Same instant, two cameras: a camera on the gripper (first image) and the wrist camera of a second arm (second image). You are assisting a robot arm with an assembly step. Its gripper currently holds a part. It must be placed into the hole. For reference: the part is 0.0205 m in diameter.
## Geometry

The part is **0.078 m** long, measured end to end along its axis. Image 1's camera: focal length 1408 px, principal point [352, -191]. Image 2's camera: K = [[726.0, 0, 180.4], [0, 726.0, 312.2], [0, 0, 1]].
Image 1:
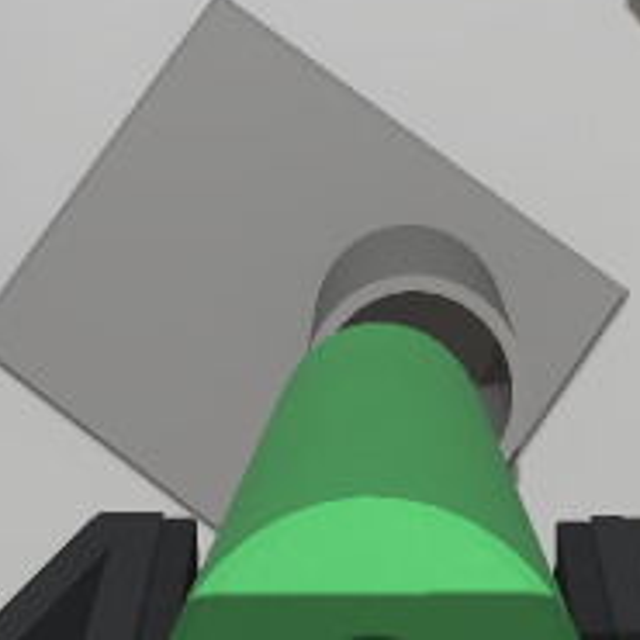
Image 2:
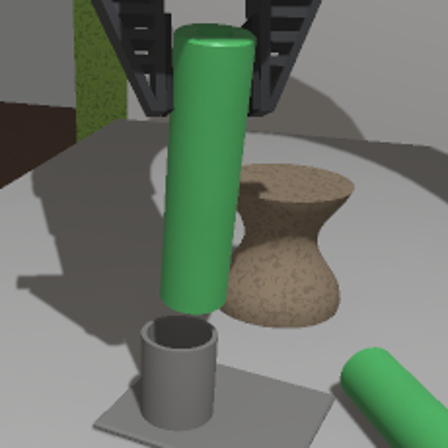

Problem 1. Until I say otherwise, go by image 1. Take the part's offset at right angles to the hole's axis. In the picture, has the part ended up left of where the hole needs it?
Yes

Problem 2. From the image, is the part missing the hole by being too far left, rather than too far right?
Yes

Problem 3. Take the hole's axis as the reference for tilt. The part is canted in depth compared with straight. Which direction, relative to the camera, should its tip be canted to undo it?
Toward the camera
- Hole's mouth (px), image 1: [415, 391]
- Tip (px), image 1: [379, 433]
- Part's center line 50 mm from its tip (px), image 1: [377, 577]
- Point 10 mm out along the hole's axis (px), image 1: [417, 422]
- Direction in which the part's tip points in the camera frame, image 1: [0.02, 0.25, 0.97]
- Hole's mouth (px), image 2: [179, 332]
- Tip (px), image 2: [193, 295]
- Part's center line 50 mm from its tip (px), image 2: [206, 140]
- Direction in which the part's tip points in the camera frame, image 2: [-0.06, 0.82, 0.57]
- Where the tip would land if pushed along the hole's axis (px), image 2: [191, 331]
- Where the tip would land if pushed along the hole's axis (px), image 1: [379, 393]
